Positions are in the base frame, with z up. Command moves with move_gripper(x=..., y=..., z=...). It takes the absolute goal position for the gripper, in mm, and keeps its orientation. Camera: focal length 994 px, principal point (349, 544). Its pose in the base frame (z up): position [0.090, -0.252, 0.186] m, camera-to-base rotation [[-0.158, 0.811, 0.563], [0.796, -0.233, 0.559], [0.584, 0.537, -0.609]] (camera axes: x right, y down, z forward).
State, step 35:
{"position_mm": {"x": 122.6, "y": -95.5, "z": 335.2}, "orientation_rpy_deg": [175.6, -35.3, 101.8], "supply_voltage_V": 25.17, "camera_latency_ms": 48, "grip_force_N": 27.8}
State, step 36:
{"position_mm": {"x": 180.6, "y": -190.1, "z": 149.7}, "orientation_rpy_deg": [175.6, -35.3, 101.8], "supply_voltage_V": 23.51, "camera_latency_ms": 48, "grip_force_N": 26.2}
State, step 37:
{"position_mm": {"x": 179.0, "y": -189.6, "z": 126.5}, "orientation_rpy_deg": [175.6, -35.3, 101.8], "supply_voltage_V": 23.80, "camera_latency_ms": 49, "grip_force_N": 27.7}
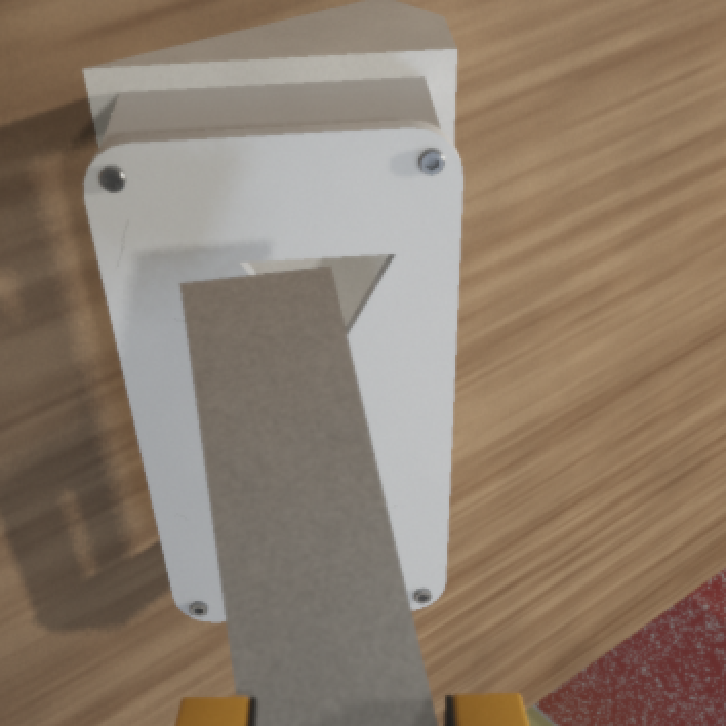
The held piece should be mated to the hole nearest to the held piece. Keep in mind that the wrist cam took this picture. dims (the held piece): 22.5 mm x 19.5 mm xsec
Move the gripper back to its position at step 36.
move_gripper(x=180.6, y=-190.1, z=149.7)

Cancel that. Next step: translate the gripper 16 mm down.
move_gripper(x=179.0, y=-189.6, z=110.5)

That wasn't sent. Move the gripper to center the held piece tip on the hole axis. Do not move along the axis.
move_gripper(x=191.4, y=-178.3, z=131.8)
